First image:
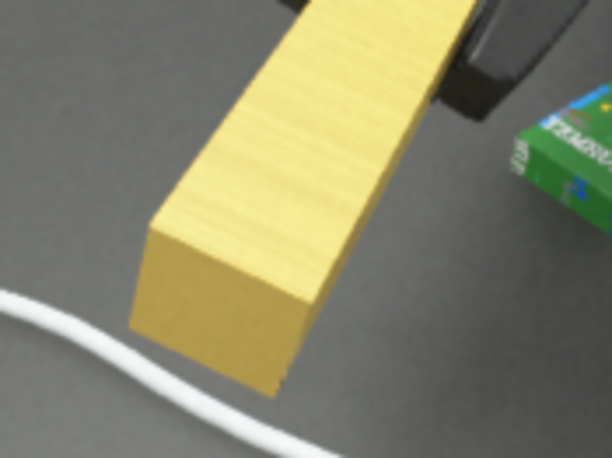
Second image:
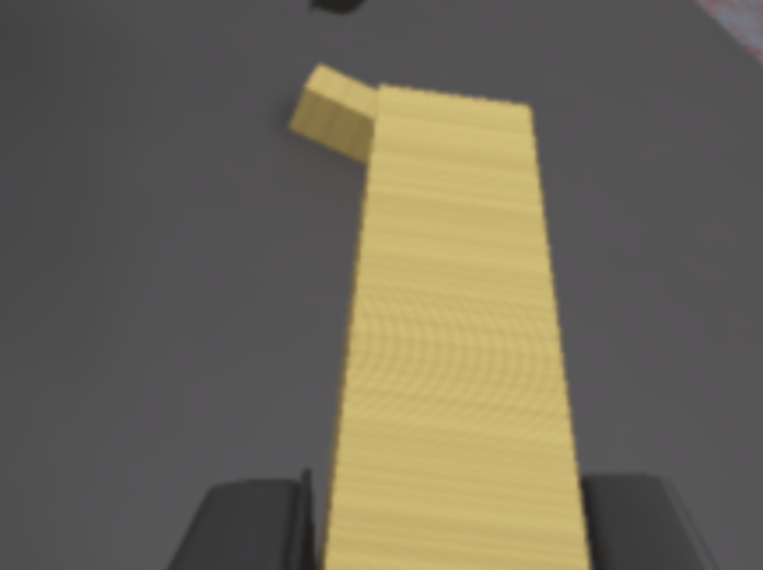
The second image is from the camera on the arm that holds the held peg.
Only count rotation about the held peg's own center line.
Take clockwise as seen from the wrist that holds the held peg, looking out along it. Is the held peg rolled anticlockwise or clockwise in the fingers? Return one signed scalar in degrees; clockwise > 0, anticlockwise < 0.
9
